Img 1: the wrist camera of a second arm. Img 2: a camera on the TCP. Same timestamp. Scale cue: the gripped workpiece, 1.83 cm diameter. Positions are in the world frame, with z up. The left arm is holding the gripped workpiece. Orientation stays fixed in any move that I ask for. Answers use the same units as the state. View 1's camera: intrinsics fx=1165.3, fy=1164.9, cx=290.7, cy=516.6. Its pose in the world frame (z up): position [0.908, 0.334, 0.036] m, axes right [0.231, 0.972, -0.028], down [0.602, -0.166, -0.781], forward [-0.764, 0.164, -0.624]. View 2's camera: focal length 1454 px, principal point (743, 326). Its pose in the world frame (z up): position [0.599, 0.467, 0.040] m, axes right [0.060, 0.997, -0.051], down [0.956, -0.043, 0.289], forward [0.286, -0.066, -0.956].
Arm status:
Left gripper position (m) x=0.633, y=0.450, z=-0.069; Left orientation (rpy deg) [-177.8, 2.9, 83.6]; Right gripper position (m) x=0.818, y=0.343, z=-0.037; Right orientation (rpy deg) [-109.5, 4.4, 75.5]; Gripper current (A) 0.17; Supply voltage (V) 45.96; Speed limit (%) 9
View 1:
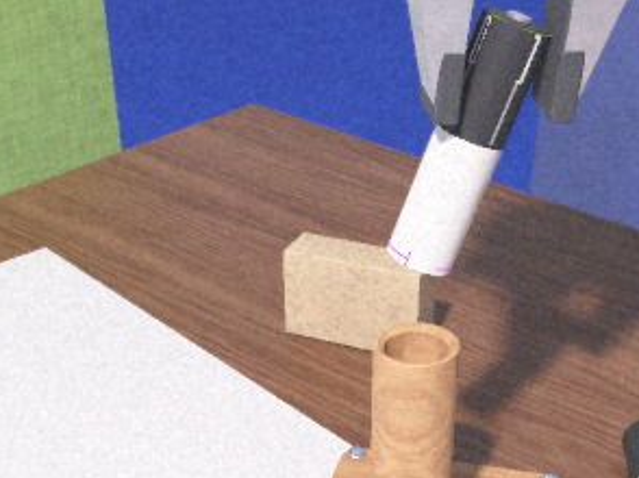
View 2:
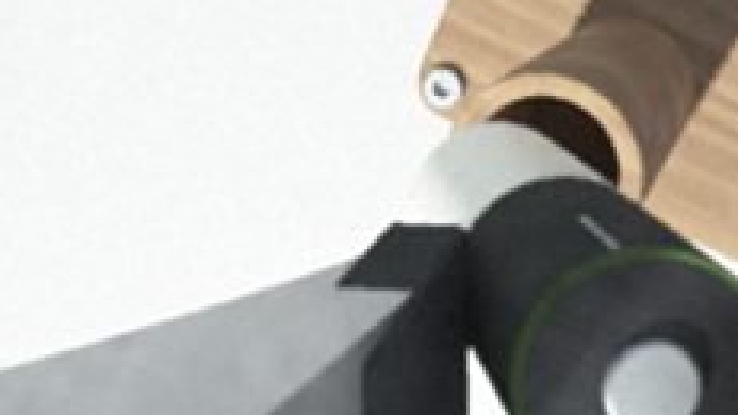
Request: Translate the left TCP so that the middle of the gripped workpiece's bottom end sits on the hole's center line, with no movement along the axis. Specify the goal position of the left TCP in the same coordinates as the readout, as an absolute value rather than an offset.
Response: x=0.634, y=0.450, z=-0.069
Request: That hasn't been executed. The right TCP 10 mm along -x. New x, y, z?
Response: x=0.808, y=0.343, z=-0.037
